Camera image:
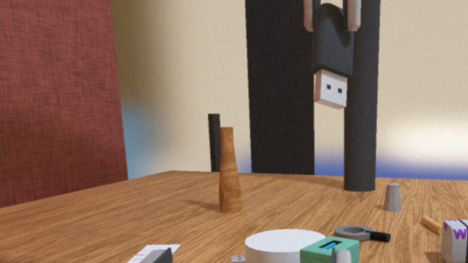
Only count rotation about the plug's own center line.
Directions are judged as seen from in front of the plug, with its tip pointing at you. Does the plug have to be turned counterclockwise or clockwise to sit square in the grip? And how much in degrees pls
clockwise, 29°
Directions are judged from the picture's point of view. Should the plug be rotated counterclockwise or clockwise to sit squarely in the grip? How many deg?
clockwise, 29°
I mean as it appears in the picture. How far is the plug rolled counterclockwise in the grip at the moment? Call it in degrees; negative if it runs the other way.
+29
